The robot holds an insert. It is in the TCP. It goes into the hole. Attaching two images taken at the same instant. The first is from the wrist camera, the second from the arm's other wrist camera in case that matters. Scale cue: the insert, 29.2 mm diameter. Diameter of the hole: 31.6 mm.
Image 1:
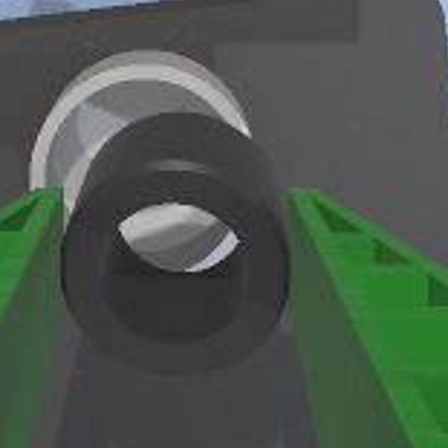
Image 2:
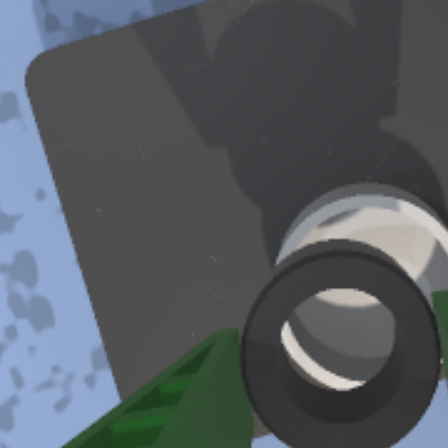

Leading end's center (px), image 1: (181, 210)
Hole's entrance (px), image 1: (144, 179)
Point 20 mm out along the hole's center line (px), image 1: (139, 224)
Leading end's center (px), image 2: (338, 330)
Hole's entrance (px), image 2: (370, 294)
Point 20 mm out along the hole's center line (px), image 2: (374, 333)
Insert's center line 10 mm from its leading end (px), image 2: (340, 344)
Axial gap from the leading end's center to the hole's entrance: 15 mm
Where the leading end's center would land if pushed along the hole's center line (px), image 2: (339, 301)
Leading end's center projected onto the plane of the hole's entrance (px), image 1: (180, 177)
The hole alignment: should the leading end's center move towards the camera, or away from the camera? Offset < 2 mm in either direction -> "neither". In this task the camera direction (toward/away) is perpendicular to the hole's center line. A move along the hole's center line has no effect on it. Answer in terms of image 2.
neither
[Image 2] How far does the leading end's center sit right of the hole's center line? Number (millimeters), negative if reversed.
-6
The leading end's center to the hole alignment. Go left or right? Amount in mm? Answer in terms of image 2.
6 mm right
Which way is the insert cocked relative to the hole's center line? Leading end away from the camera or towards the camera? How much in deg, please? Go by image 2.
7.6° away
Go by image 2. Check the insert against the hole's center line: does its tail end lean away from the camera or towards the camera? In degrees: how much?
7.6° towards
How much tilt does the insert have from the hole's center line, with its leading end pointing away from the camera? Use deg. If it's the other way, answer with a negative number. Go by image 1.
-7.4
